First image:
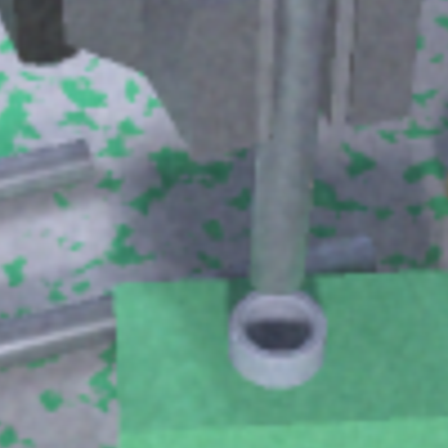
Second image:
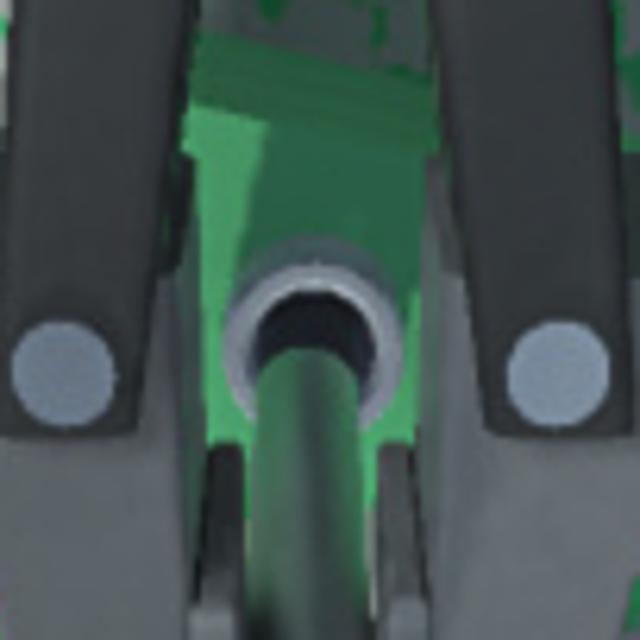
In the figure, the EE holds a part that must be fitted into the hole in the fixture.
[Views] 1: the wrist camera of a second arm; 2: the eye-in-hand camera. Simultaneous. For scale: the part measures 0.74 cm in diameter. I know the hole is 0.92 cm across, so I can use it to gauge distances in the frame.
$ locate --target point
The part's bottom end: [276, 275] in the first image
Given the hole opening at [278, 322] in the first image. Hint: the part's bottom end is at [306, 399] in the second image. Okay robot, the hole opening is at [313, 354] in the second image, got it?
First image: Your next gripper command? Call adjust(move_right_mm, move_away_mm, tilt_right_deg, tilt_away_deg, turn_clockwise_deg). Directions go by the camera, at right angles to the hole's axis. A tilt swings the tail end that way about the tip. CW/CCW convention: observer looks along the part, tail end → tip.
adjust(0.6, 0.0, -1, 2, 0)
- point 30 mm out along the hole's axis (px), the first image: [287, 168]
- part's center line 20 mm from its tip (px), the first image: [284, 173]
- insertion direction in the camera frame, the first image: [-0.02, 0.75, 0.67]
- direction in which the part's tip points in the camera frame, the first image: [-0.04, 0.72, 0.69]
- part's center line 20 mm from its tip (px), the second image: [308, 527]
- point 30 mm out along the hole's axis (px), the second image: [316, 523]
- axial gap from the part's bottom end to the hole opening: 10 mm
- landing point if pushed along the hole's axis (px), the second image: [305, 351]
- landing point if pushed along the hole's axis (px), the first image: [273, 321]

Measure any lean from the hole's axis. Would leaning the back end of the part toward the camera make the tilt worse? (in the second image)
No
